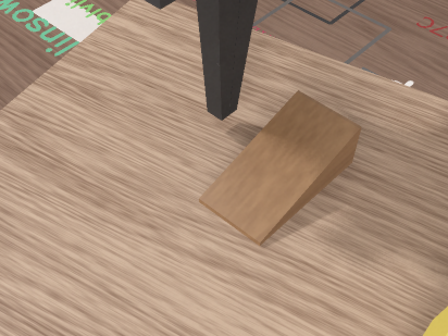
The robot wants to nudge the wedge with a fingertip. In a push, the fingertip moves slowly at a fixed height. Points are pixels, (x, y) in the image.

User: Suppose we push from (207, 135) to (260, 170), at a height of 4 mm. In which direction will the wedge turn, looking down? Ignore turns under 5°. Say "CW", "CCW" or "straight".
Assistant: CCW
